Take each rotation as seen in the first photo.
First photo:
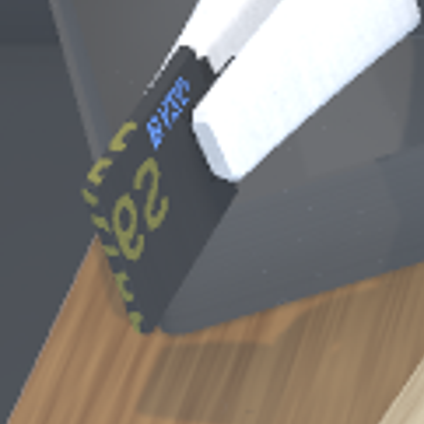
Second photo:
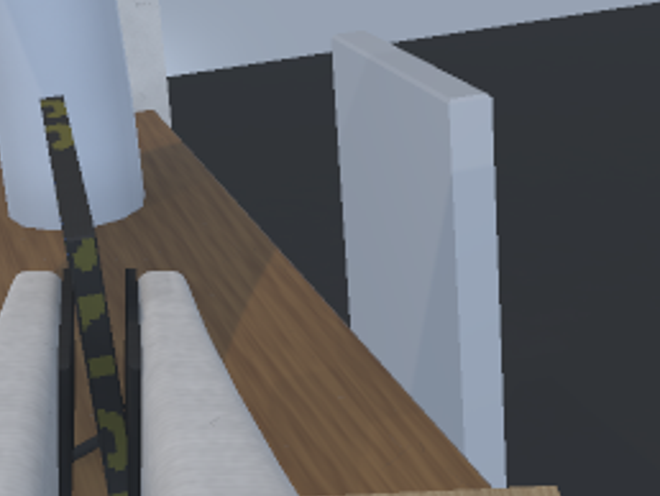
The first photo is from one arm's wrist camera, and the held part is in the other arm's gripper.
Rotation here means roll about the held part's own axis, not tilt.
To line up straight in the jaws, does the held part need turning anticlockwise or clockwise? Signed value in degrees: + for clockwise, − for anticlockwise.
-8
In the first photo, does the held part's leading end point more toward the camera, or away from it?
Toward
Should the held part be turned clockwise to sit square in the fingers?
No
